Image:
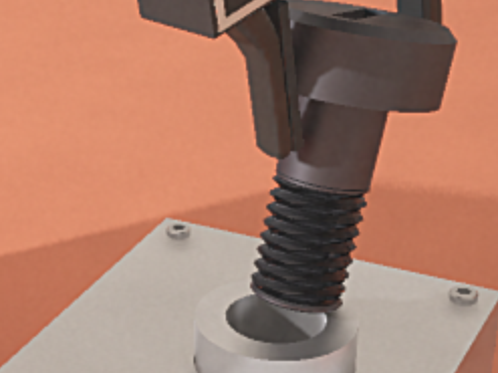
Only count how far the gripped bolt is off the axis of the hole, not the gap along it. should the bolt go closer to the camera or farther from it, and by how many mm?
closer to the camera, 4 mm
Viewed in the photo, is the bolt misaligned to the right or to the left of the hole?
Right
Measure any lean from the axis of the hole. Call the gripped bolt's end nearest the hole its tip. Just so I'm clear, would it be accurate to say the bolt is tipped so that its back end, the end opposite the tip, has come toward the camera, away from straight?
No
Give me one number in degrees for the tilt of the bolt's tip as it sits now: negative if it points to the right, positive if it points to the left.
+10°
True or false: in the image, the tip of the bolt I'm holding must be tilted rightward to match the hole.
True
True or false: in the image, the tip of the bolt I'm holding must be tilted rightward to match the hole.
True
